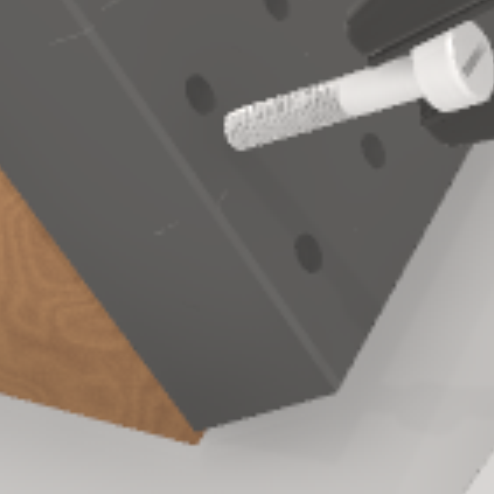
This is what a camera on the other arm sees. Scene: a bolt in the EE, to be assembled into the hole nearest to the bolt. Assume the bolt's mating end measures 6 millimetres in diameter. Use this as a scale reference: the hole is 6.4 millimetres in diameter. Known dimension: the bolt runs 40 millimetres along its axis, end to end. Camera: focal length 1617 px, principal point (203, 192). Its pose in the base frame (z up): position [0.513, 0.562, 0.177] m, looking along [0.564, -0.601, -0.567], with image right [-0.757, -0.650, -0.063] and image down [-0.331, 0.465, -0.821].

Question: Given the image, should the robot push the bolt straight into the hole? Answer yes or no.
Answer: No. Swing the bolt's rear end 5.0 degrees toward the top of the picture, pivoting on its tip. Move the bolt 6.8 mm toward the top of the picture and 1.3 mm toward the viewer. Then slide it straight in.
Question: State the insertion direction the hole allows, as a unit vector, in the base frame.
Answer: [0.80, 0.24, -0.55]
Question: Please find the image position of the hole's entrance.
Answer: (200, 94)
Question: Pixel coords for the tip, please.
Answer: (236, 130)
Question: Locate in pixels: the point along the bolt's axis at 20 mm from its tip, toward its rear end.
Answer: (348, 96)
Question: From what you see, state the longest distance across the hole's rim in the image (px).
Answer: 44
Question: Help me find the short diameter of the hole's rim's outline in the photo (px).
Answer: 26
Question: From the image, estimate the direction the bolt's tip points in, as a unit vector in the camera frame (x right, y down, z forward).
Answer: [-0.75, 0.21, 0.63]
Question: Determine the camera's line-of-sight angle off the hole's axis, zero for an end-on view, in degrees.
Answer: 53.1
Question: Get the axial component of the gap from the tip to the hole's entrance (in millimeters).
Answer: 2.3
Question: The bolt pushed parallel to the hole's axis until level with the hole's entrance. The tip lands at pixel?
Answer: (224, 136)
